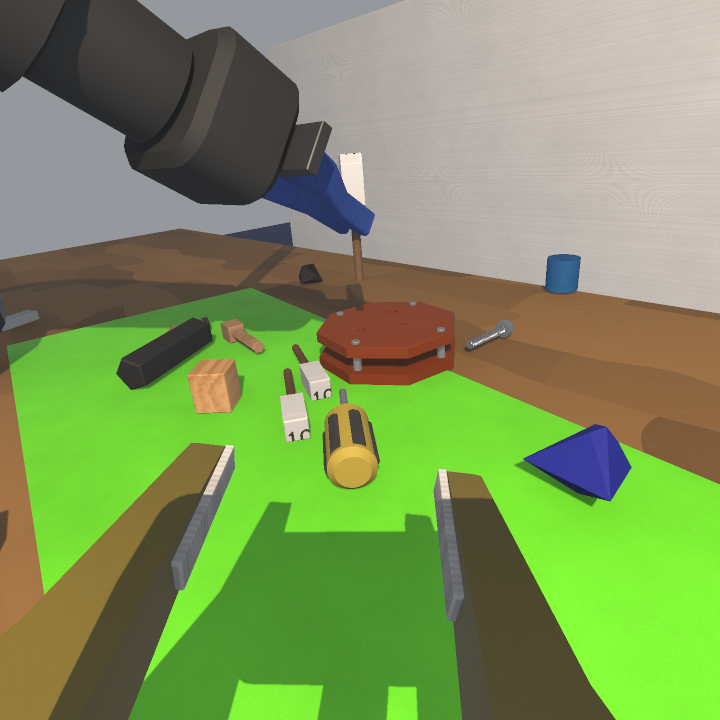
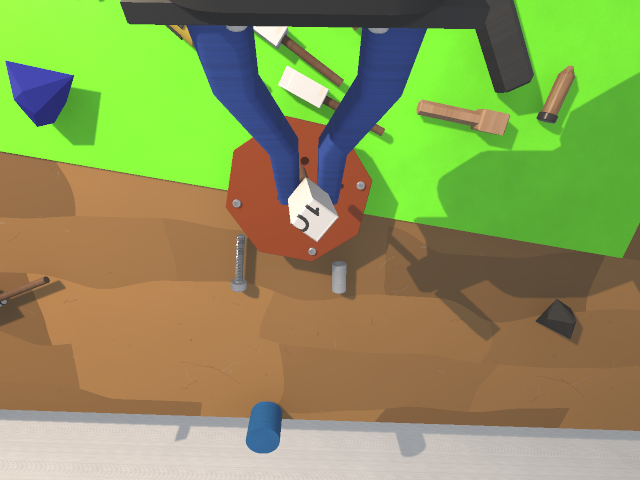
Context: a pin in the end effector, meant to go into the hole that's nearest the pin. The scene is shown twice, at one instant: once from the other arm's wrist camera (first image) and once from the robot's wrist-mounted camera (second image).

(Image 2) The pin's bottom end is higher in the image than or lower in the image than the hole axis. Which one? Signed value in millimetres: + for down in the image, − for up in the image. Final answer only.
1
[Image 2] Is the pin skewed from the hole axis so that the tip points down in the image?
no
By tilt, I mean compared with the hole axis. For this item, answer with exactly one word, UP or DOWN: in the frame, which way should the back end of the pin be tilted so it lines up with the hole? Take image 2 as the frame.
UP
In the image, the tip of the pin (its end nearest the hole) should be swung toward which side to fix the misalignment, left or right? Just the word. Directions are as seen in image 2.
right
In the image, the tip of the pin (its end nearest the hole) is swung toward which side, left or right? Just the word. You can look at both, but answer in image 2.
left
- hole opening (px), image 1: [361, 330]
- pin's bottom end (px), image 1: [359, 280]
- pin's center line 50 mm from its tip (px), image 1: [352, 193]
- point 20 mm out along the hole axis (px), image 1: [358, 299]
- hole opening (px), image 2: [304, 161]
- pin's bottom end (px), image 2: [300, 170]
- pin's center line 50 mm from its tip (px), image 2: [309, 201]
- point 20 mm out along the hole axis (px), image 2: [304, 166]
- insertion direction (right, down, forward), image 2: [-0.03, -0.34, 0.94]
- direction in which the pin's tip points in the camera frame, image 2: [-0.12, -0.42, 0.90]
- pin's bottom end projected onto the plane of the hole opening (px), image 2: [302, 162]
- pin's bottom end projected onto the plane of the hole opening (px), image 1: [363, 330]
